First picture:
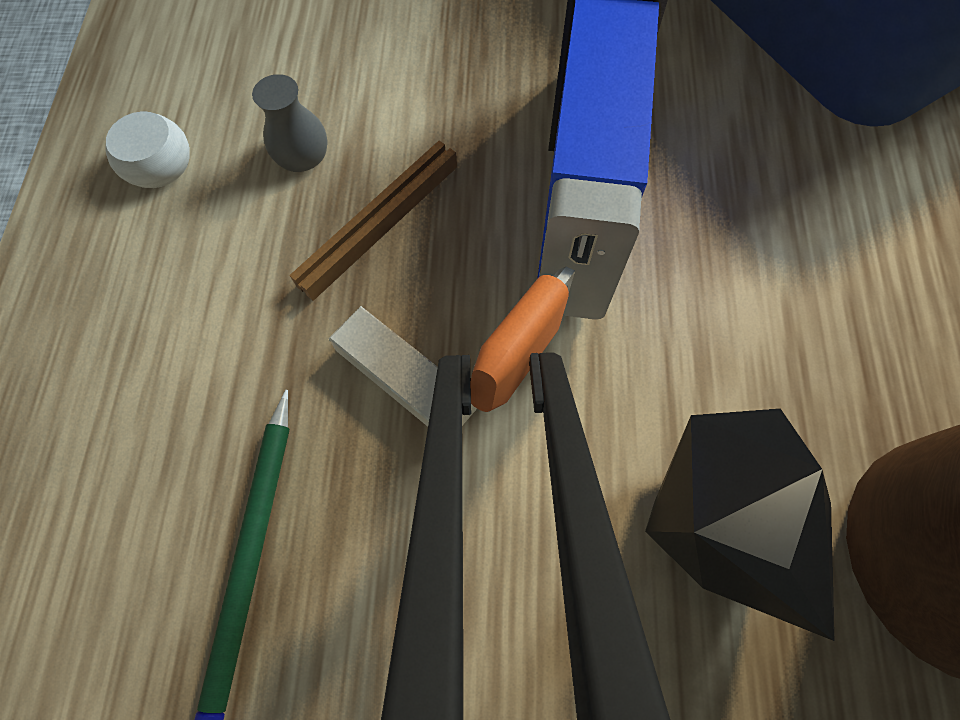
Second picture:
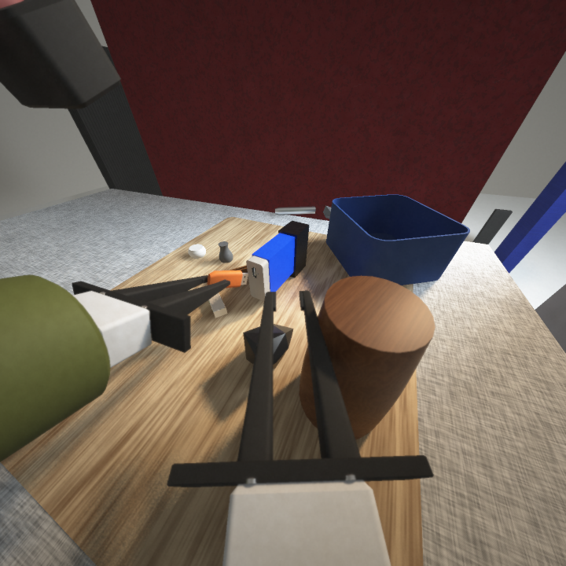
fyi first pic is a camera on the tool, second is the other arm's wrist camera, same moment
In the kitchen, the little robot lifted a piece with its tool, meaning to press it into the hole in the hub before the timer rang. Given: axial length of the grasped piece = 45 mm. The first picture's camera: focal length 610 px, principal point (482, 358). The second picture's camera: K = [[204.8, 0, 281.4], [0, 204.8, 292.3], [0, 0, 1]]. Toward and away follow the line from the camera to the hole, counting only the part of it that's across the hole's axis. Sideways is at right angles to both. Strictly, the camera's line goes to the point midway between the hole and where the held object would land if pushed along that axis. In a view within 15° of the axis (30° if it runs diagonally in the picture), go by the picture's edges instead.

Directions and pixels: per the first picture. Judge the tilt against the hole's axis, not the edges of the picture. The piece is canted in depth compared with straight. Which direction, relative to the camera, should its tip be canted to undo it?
Toward the camera

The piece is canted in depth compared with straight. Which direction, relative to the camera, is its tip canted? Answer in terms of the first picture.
Away from the camera

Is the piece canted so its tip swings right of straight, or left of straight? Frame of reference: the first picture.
Right

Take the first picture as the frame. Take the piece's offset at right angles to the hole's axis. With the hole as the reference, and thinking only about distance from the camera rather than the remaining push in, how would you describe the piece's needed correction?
Closer to the camera

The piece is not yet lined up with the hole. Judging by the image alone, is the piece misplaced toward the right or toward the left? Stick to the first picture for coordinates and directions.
Toward the left

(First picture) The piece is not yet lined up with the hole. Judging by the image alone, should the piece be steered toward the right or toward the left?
Toward the right
